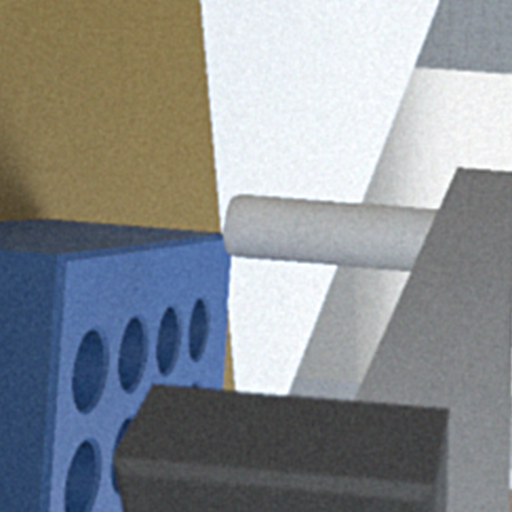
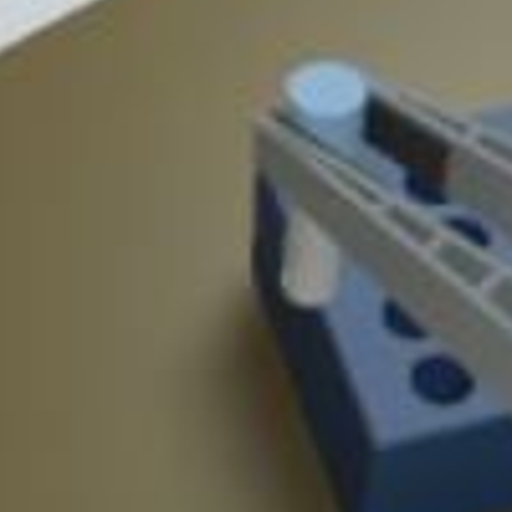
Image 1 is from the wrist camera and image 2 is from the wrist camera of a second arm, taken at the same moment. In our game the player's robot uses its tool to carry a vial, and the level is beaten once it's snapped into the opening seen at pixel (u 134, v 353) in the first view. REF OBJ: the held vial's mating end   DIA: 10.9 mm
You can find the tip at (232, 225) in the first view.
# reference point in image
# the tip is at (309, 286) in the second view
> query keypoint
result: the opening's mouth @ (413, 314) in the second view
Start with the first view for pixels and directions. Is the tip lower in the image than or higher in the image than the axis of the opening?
higher

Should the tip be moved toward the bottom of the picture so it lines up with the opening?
yes

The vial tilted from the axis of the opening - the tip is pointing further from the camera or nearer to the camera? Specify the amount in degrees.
0°

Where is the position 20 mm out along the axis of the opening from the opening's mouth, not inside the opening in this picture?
(251, 363)

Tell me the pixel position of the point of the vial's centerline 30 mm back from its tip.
(408, 239)

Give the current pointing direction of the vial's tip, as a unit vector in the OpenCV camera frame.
[-1.00, -0.08, 0.04]

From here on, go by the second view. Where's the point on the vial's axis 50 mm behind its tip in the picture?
(326, 97)

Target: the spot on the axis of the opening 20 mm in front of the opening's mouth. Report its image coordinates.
(424, 250)

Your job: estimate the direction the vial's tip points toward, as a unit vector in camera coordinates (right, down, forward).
[0.02, 0.78, 0.62]

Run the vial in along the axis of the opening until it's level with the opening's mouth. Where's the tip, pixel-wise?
(305, 333)

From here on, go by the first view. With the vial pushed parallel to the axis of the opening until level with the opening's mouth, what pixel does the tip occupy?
(145, 218)
